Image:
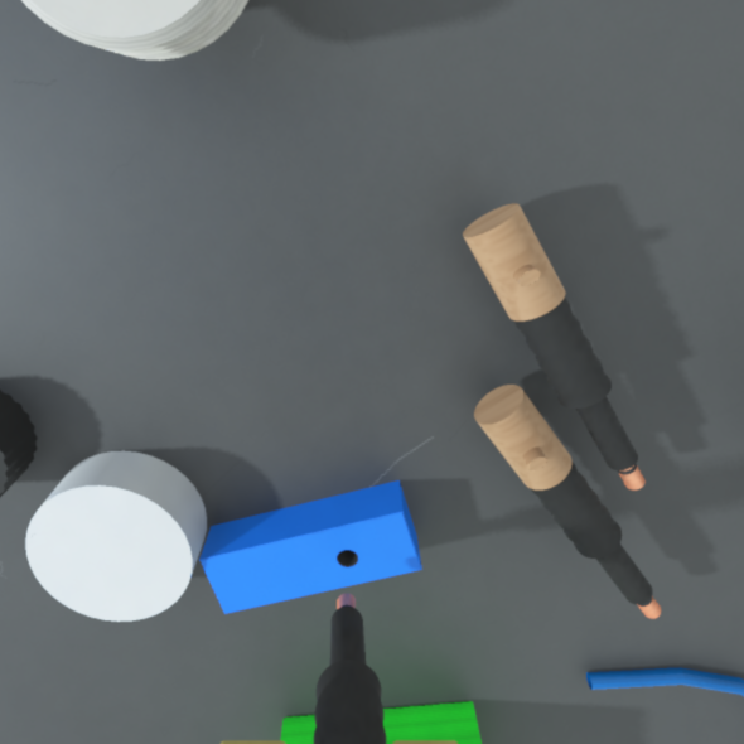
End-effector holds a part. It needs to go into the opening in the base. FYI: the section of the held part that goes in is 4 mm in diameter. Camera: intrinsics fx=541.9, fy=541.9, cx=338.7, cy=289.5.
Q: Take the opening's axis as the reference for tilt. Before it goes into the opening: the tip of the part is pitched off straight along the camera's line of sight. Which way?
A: Away from the lens
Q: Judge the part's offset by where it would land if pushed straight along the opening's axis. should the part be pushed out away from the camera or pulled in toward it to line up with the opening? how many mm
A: pulled in toward the camera, 1.6 mm
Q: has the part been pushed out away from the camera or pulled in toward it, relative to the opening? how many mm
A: pushed out away from the camera, 1.6 mm
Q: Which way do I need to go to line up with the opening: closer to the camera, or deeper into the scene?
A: Closer to the camera.
